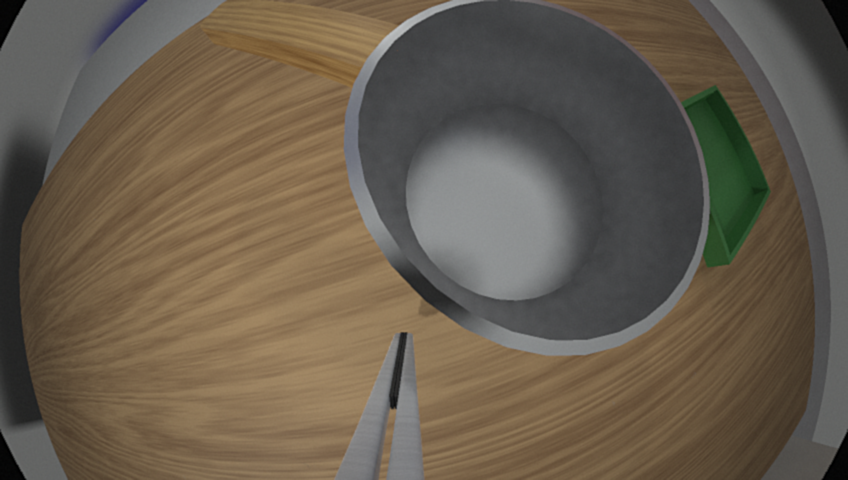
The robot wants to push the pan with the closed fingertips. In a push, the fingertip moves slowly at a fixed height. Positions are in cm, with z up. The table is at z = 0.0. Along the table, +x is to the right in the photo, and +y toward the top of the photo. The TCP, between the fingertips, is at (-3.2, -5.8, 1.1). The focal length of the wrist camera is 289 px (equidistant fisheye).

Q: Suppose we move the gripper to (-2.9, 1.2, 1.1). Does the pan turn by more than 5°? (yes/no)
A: yes

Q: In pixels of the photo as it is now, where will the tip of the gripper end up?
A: (414, 164)

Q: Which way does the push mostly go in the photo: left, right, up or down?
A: up

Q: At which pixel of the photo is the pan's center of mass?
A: (509, 162)
